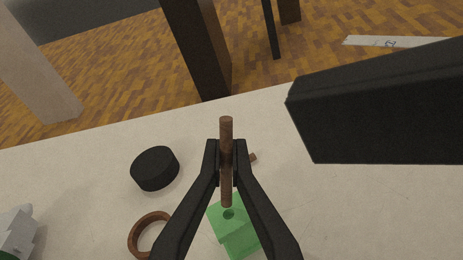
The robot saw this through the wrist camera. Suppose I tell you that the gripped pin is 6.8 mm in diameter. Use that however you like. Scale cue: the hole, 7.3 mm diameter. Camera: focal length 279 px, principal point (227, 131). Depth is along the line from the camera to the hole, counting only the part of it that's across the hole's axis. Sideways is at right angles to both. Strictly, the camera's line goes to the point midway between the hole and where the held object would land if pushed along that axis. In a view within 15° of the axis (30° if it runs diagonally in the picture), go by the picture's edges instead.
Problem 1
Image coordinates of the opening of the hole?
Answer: (228, 214)
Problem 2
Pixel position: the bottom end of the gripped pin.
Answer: (226, 203)
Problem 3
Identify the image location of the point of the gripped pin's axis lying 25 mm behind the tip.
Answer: (226, 170)
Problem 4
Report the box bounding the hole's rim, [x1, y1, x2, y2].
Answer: [222, 208, 234, 219]
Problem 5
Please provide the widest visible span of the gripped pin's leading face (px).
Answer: 12 px
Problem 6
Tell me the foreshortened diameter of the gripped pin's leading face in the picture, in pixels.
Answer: 8 px
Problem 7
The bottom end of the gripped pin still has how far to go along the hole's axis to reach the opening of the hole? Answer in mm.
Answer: 6 mm
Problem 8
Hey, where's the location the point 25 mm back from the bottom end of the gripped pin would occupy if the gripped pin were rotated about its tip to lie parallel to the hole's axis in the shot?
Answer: (213, 177)
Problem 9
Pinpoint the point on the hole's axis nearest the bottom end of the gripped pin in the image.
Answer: (225, 208)
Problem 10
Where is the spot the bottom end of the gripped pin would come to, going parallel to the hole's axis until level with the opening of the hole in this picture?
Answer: (229, 209)
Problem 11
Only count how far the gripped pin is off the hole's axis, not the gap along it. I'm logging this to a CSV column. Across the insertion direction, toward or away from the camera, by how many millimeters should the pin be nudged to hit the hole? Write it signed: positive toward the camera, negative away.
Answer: 3
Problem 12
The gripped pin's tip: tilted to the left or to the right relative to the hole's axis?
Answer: left
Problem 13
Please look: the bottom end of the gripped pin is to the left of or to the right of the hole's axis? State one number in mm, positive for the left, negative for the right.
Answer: -2
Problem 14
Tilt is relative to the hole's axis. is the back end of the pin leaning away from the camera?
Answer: yes
